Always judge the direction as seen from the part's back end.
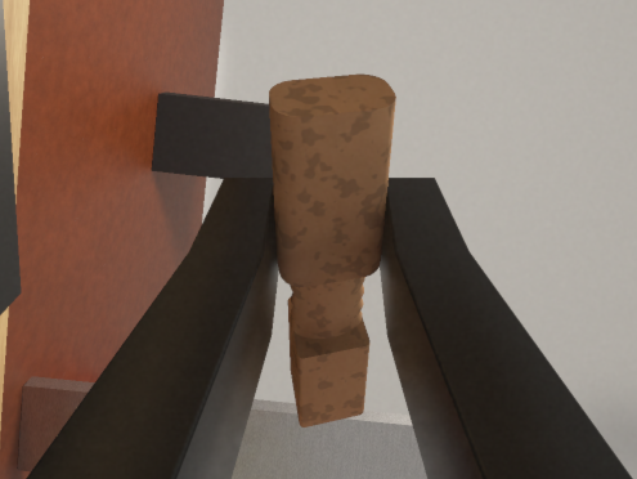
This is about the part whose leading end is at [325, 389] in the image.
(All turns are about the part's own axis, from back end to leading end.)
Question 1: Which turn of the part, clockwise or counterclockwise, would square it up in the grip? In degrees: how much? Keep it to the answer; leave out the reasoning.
Clockwise, 13°
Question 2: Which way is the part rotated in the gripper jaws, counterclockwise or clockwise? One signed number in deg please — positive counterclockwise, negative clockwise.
13
